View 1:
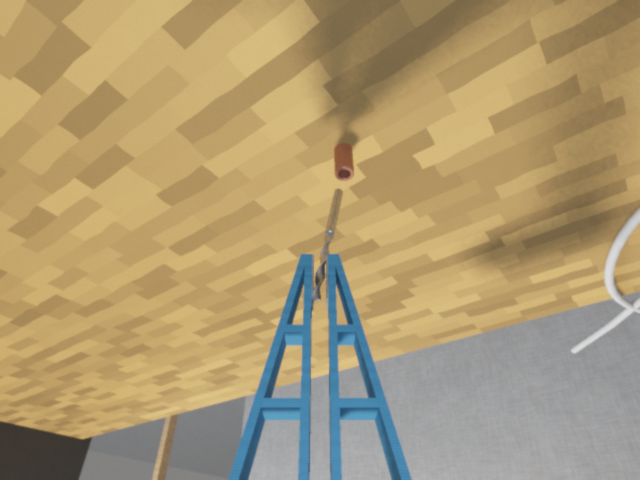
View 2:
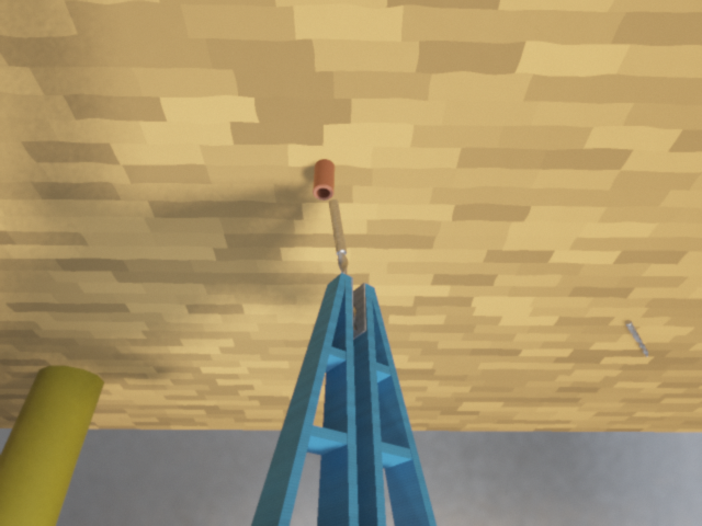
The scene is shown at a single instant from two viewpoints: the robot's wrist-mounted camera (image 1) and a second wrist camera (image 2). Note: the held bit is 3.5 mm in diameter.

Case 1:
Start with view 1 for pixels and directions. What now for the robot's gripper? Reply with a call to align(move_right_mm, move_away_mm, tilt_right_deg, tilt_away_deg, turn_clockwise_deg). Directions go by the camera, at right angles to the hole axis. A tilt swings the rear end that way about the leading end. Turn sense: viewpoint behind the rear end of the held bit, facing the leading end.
align(2.5, -3.2, 10, 1, 0)
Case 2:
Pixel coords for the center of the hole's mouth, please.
x=344, y=174
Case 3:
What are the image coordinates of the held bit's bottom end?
x=338, y=191
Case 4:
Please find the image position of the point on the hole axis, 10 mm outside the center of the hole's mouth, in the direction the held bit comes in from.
x=345, y=192
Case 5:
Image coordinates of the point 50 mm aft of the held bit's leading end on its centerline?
x=315, y=299
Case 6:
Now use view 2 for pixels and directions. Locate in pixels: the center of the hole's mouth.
x=323, y=193
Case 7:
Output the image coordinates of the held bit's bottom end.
x=333, y=201
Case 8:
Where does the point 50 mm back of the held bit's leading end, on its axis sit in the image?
x=354, y=330
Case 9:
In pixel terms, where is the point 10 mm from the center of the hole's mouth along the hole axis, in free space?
x=322, y=212
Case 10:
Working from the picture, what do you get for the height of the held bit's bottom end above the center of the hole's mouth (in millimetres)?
5.9 mm
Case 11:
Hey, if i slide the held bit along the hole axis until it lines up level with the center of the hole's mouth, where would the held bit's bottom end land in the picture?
x=333, y=190
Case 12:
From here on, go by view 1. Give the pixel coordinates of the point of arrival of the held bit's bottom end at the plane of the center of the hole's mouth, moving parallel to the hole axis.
x=338, y=180
